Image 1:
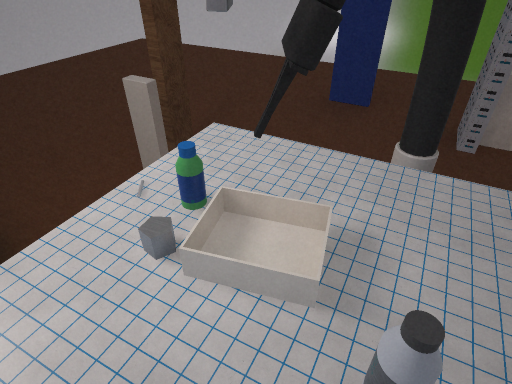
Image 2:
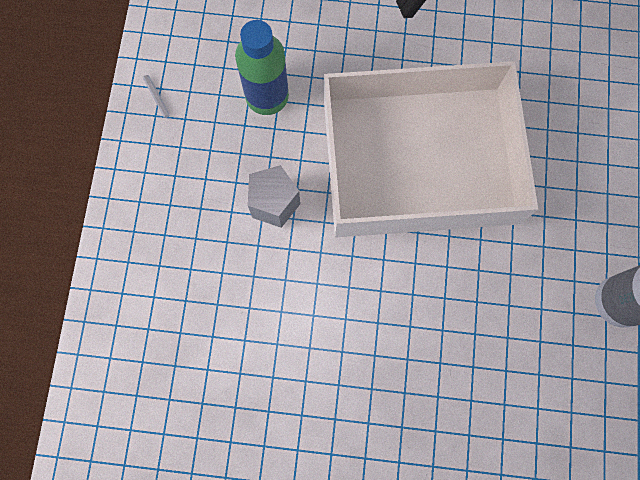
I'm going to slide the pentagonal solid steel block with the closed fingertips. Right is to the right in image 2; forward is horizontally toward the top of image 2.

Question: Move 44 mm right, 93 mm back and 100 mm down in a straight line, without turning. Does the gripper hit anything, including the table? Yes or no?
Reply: No
